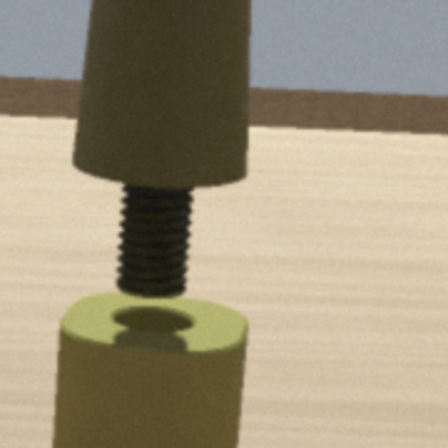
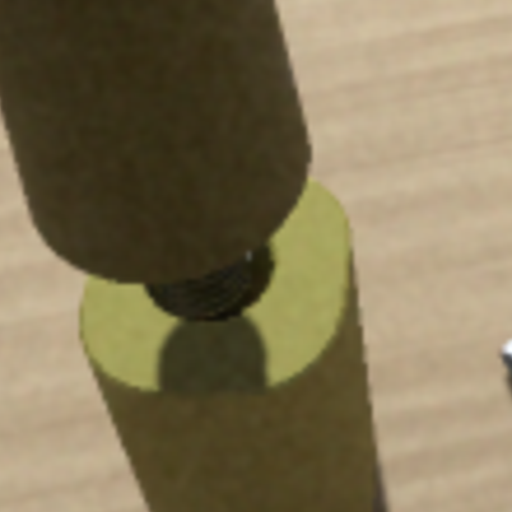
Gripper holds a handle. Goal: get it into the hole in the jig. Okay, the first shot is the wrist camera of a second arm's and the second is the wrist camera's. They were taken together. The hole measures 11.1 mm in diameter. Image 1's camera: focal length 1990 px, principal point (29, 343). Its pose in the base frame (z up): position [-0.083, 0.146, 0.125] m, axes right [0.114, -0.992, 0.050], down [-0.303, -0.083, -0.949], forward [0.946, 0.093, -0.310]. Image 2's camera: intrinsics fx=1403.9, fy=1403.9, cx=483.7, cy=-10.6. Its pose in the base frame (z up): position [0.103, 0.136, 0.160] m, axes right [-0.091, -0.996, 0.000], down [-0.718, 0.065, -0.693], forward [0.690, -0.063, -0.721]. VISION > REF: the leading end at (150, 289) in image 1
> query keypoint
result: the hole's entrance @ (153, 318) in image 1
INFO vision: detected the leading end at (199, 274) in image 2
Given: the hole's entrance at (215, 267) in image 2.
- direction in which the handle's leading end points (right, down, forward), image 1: [-0.05, 0.95, 0.31]

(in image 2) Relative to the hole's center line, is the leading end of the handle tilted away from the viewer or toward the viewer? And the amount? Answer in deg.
0.0 deg
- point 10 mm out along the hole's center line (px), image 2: (200, 207)
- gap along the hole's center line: 5.4 mm
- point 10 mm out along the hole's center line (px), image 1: (158, 248)
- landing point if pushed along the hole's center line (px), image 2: (208, 306)
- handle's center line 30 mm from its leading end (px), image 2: (141, 58)
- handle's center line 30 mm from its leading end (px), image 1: (166, 68)
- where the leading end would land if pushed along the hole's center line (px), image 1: (148, 327)

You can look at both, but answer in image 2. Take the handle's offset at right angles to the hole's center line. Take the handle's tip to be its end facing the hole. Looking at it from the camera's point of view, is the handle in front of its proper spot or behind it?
front

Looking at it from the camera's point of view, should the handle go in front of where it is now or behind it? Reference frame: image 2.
behind
